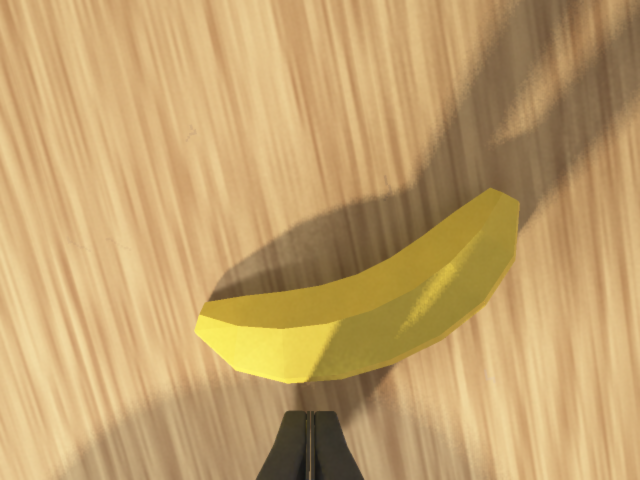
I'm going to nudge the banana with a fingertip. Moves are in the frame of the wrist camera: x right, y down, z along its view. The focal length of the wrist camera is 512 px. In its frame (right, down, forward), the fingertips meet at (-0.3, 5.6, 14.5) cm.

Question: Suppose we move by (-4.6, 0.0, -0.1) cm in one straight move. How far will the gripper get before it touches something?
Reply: All the way

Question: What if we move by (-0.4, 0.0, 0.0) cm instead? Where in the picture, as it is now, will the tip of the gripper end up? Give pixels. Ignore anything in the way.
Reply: (294, 437)

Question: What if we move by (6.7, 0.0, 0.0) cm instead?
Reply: (545, 438)

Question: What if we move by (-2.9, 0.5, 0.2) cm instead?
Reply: (209, 454)

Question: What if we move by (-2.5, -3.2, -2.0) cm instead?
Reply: (206, 340)
